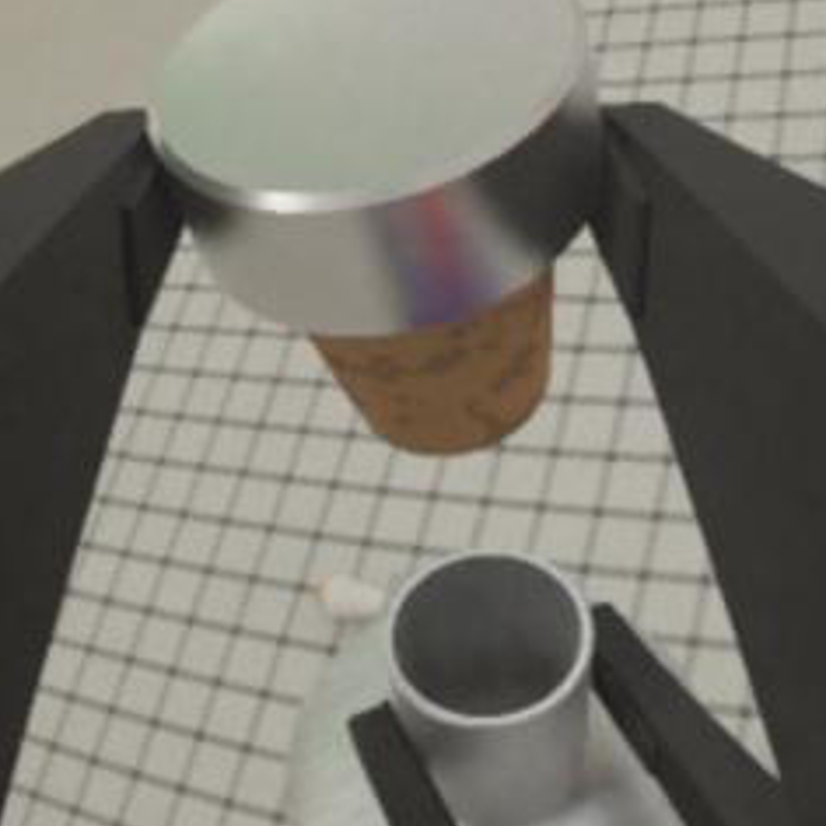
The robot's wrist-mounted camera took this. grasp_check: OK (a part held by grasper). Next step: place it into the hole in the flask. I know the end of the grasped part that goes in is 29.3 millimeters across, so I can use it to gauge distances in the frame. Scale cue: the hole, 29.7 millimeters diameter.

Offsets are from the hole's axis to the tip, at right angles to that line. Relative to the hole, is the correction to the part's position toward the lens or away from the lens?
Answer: Away from the lens
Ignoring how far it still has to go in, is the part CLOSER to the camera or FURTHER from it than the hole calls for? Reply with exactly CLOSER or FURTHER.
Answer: CLOSER
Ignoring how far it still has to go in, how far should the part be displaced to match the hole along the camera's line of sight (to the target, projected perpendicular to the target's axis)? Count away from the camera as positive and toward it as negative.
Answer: +3.9 mm
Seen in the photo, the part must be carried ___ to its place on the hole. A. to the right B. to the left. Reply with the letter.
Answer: A
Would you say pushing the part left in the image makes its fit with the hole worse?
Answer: Yes
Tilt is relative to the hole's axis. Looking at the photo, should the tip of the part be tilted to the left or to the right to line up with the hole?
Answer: To the left.
